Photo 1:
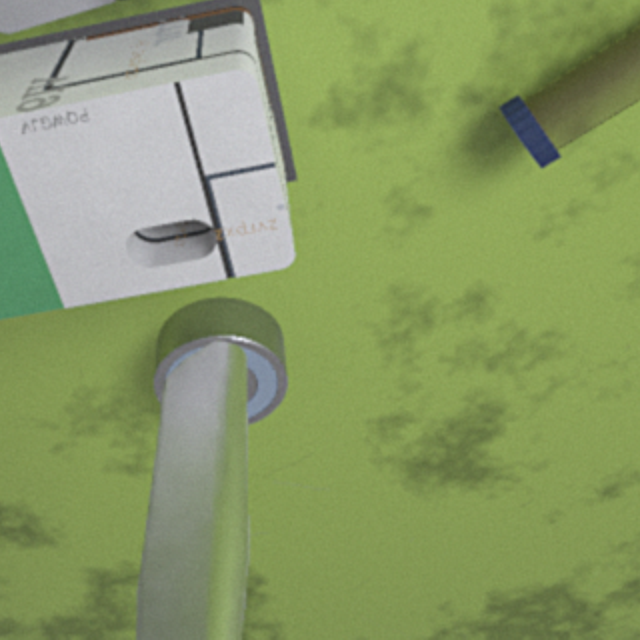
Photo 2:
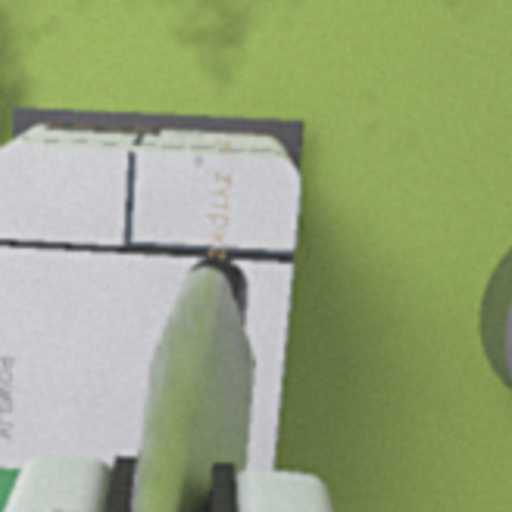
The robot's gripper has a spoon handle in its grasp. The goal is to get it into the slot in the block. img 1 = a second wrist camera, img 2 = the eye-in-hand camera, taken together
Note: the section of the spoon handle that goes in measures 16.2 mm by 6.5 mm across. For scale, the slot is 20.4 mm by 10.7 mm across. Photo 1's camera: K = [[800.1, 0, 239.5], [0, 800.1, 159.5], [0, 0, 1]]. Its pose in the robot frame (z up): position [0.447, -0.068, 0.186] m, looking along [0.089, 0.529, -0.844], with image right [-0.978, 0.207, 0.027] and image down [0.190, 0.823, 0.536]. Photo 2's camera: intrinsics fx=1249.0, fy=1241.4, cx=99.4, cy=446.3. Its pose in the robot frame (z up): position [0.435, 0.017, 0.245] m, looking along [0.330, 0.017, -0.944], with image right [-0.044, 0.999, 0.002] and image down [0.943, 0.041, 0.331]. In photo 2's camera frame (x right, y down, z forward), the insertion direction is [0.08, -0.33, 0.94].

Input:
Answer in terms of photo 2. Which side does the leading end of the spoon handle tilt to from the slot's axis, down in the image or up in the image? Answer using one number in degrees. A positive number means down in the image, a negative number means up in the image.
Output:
0
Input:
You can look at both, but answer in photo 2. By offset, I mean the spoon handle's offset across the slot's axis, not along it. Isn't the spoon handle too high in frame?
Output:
Yes
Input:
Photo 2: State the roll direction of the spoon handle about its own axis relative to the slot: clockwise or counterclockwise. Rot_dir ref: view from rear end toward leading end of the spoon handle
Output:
counterclockwise
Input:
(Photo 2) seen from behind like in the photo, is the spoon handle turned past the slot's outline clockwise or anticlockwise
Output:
anticlockwise
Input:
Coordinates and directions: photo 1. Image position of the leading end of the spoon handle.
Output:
(206, 357)
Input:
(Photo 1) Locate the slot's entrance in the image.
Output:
(171, 243)
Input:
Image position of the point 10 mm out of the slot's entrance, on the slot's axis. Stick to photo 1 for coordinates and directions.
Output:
(168, 270)
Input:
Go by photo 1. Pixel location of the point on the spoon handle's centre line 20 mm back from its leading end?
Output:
(200, 440)
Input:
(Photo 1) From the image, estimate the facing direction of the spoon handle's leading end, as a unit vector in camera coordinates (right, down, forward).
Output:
[0.00, -0.42, 0.91]
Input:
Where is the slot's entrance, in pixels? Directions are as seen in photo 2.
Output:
(213, 319)
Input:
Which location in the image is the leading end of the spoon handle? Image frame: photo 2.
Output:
(219, 320)
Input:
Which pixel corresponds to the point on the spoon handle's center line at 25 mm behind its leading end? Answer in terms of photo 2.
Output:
(208, 370)
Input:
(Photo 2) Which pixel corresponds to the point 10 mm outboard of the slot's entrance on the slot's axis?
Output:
(213, 334)
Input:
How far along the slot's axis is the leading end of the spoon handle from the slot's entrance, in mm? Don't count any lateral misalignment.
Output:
39 mm
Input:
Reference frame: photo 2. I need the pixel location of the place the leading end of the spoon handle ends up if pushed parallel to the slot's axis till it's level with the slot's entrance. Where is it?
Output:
(216, 264)
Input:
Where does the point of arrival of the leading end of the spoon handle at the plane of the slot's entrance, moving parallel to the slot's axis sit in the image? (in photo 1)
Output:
(210, 235)
